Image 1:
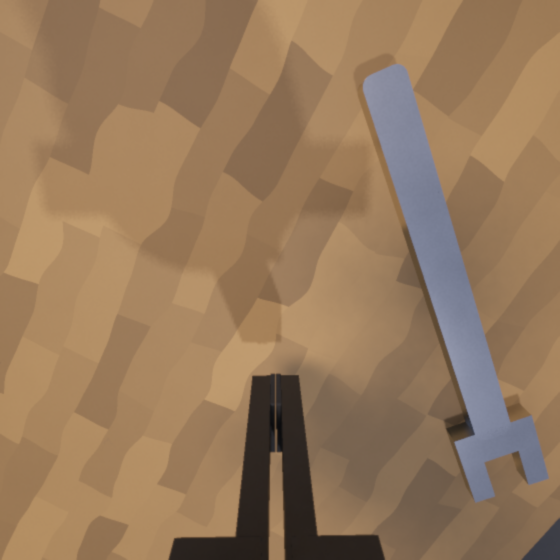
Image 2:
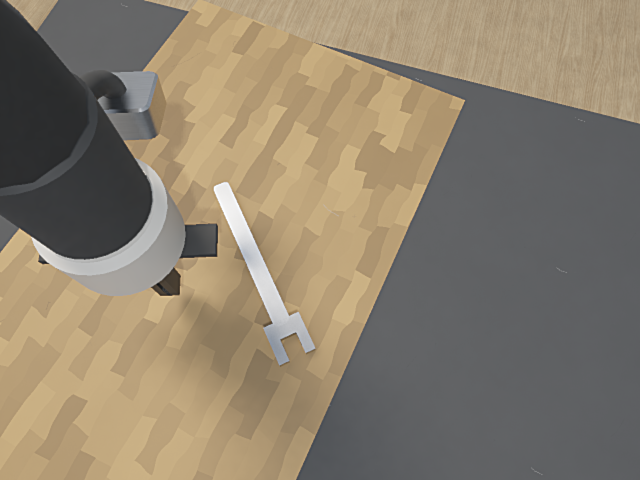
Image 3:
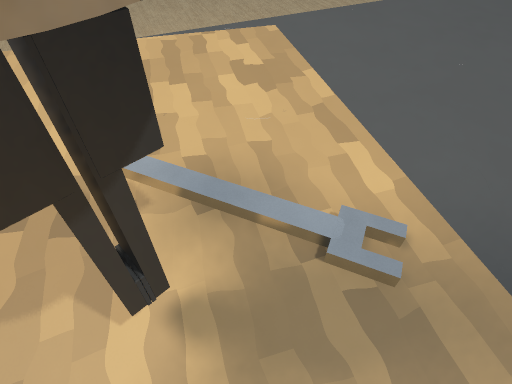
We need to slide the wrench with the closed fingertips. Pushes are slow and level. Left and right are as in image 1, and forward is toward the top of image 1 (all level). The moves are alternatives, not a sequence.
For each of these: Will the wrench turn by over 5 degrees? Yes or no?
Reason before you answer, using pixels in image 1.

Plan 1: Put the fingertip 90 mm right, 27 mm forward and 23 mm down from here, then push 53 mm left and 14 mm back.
Center of mass: (457, 327)
Path: (516, 295) to (373, 330)
Looking along the push, its line passes 7 mm right of the center of mass.
Pushing on the right turns it counterclockwise.
Answer: Yes

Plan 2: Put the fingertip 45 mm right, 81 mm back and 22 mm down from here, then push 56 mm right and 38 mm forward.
Center of mass: (457, 327)
Path: (377, 526) to (515, 454)
Looking along the push, its line passes 66 mm right of the center of mass.
Pushing on the right turns it counterclockwise.
Answer: Yes

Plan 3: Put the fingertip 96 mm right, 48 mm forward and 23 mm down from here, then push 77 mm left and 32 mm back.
Center of mass: (457, 327)
Path: (542, 241) to (326, 325)
Looking along the push, its line passes 20 mm right of the center of mass.
Pushing on the right turns it counterclockwise.
Answer: Yes

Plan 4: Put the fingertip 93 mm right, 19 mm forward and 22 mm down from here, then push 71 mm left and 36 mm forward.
Center of mass: (457, 327)
Path: (521, 315) to (338, 220)
Looking along the push, its line passes 15 mm right of the center of mass.
Pushing on the right turns it counterclockwise.
Answer: Yes

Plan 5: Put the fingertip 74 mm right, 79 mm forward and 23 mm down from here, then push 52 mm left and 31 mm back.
Center of mass: (457, 327)
Path: (492, 150) to (336, 242)
Looking along the push, its line passes 53 mm right of the center of mass.
Pushing on the right turns it counterclockwise.
Answer: Yes
